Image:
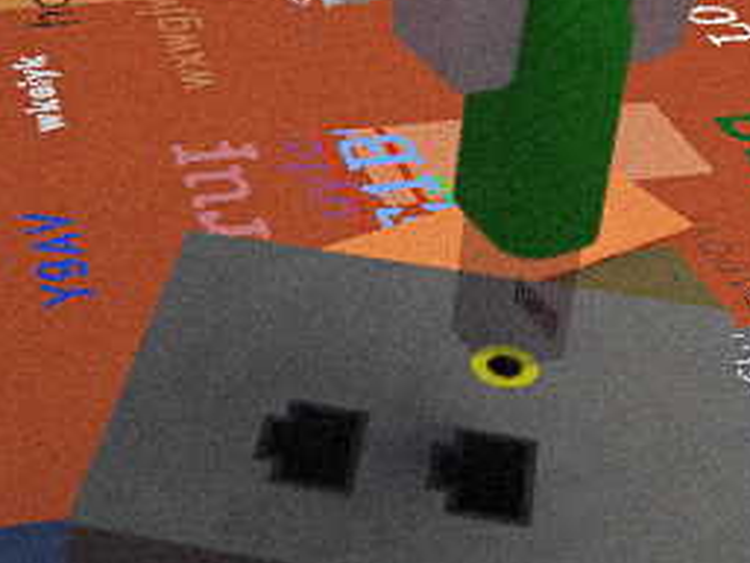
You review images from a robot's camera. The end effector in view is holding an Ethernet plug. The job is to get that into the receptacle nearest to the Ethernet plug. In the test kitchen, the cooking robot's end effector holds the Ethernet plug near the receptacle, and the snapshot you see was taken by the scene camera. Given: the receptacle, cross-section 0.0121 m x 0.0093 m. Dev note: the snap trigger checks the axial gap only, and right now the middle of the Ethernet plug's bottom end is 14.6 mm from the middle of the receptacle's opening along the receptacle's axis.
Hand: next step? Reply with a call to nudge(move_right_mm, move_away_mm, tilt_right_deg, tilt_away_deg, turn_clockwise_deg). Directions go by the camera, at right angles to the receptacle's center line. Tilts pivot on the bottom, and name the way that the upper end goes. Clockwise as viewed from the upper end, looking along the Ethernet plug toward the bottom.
nudge(0.2, -5.6, -1, 2, 37)

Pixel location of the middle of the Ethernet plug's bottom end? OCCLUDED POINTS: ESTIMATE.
[507, 332]

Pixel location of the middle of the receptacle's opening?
[491, 475]

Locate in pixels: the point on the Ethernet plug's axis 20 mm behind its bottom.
[530, 176]

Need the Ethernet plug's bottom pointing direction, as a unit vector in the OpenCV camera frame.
[-0.05, 0.89, 0.44]

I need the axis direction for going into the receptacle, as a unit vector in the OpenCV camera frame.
[-0.03, 0.92, 0.40]

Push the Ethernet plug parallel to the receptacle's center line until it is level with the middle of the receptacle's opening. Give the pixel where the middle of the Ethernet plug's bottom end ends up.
[494, 442]
